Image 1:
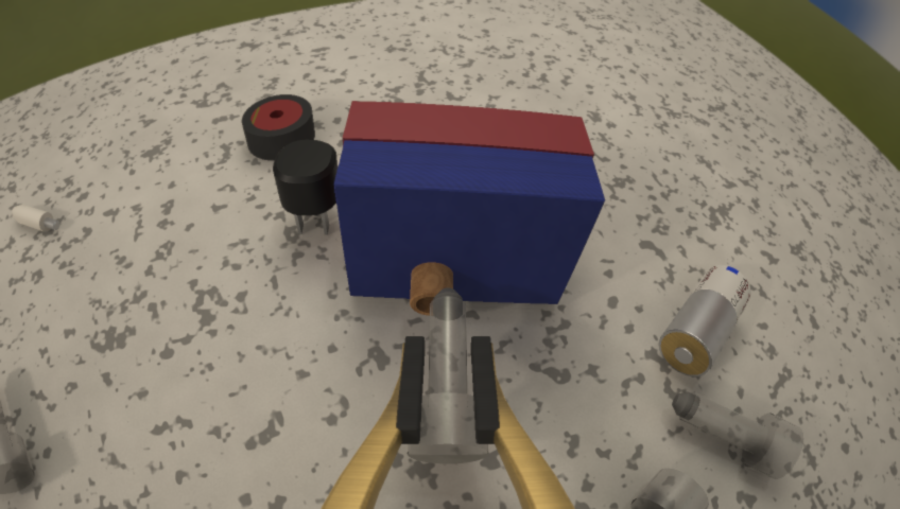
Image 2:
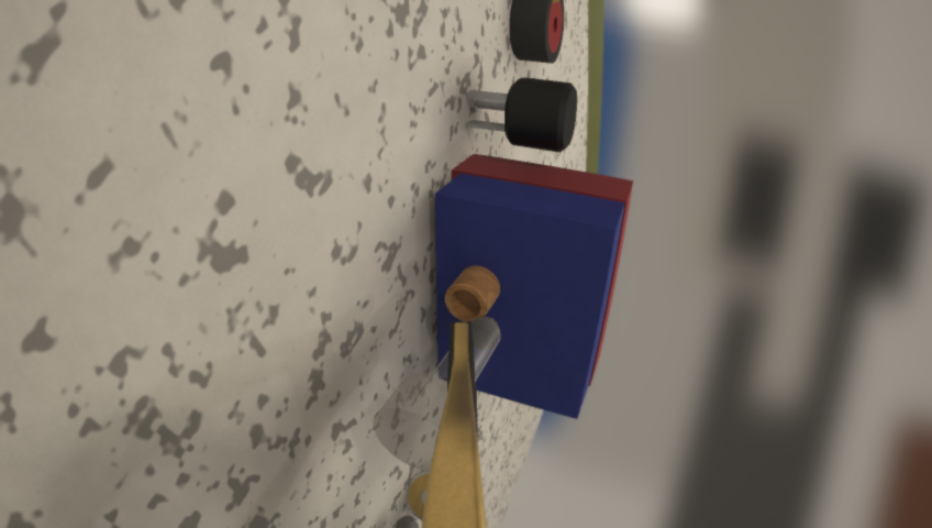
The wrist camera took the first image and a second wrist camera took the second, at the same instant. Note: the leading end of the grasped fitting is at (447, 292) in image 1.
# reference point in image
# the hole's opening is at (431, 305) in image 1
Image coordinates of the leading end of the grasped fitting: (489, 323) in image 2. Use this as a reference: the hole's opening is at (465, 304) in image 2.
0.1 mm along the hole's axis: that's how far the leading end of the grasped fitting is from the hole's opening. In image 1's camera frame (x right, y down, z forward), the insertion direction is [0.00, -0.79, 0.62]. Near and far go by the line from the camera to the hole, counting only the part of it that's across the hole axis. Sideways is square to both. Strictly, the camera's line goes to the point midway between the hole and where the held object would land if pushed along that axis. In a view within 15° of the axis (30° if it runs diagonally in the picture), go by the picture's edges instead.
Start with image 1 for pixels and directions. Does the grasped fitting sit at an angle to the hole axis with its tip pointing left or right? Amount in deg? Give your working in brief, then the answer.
Tip at (447, 292)
50 mm back along its center line: (447, 427)
If it were straight, that would be at (447, 427)
The difference has a component of 0.0 px left
At about 3.28 px/mm, that's 0.0 / 3.28 = 0.0 mm
Its tail end leans asin(0.0 / 50) = 0° that way
Answer: 0°
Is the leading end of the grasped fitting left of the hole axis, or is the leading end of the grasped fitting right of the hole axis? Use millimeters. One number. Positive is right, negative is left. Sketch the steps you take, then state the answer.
Tip at (447, 292), hole at (431, 305)
Gap along the axis ≈ 0.1 mm
Pushed straight in, it lands at (447, 291)
Its miss has a component of 16.2 px right
Scale that way ≈ 2.75 px/mm
Offset = 16.2 / 2.75 = 5.9 mm
Answer: +5.9
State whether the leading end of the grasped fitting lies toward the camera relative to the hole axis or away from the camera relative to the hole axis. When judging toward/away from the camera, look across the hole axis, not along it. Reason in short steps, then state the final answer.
Image 1: tip at (447, 292), hole at (431, 305)
Image 2: tip at (489, 323), hole at (465, 304)
Let g be the gap along the axis, d the offset away from image 1's camera, and s the offset to the right in image 1
s ≈ 5.9 mm
In image 1 it looks -4.8 mm out along the axis: 0.85 g + 0.53 d - 0.01 s = -4.8
In image 2 it looks 11.0 mm across the axis (right is positive): -0.85 d + 0.53 s = 11.0
Solving: g = 0.2 mm, d = -9.3 mm
Answer: Toward
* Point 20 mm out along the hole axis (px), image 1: (430, 353)
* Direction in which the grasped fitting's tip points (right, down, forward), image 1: [0.00, -0.79, 0.62]
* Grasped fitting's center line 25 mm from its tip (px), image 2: (461, 366)
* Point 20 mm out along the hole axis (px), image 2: (440, 336)
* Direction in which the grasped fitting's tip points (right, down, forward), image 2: [0.40, -0.46, 0.80]
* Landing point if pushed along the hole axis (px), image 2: (489, 323)
